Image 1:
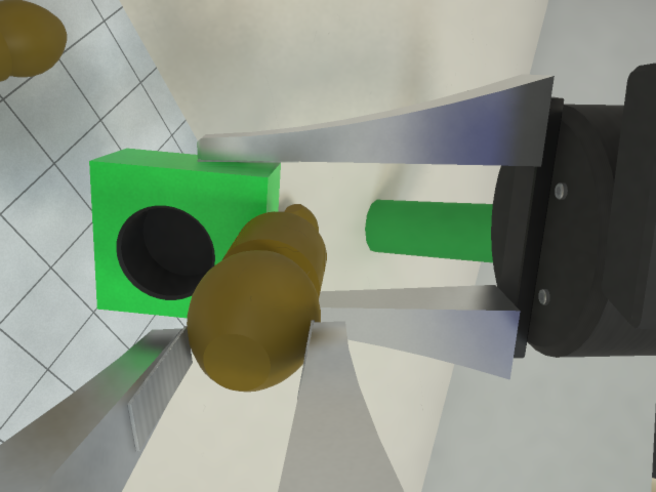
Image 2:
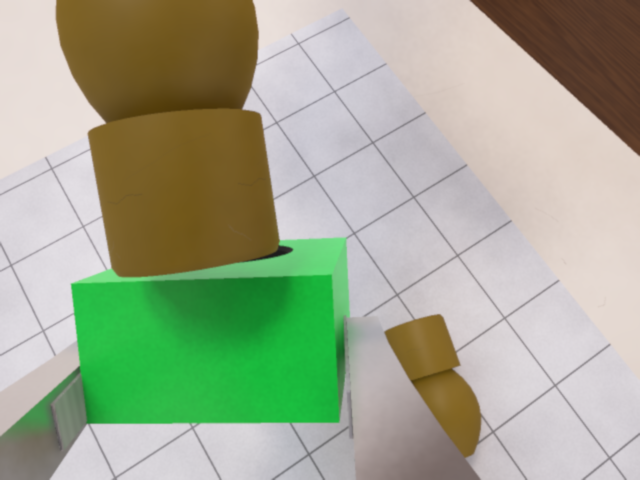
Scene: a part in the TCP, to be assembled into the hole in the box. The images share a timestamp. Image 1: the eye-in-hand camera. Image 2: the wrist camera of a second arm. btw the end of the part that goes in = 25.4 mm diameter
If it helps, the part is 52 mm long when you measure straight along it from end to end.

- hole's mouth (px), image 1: (165, 254)
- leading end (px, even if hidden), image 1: (281, 253)
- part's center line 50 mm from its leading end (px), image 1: (238, 358)
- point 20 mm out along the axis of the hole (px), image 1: (138, 279)
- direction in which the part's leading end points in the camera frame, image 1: [0.08, -0.39, 0.92]
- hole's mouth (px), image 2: (227, 253)
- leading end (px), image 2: (199, 261)
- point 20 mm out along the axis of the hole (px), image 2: (220, 161)
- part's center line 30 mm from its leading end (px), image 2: (167, 63)
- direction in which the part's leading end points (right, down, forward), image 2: [0.14, 0.99, 0.09]
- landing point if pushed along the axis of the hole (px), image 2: (201, 285)
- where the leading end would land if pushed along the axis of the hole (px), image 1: (283, 249)
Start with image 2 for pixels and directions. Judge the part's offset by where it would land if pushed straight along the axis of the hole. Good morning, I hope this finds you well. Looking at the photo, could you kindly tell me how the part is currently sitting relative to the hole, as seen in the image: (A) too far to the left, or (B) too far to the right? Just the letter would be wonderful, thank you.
A
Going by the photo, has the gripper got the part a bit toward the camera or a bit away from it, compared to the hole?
A bit toward the camera, 34 mm.
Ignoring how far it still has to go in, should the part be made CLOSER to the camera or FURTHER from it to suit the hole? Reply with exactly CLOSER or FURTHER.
FURTHER
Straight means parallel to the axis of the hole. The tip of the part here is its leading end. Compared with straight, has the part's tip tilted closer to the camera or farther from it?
Closer to the camera.
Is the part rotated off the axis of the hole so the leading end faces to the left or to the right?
right
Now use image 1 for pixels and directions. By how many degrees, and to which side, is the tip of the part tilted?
2° to the right
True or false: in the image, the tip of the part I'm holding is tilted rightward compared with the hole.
True
